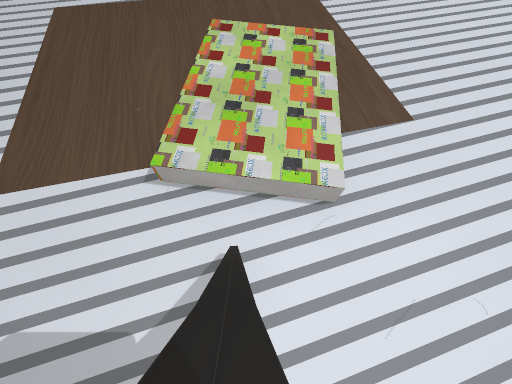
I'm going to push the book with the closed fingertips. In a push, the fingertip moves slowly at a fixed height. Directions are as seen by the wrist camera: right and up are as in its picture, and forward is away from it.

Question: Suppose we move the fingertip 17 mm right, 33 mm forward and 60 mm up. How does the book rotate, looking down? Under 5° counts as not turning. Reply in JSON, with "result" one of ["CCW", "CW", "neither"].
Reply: {"result": "neither"}

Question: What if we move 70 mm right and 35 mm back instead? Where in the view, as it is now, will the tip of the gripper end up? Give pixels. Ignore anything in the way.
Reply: [368, 269]
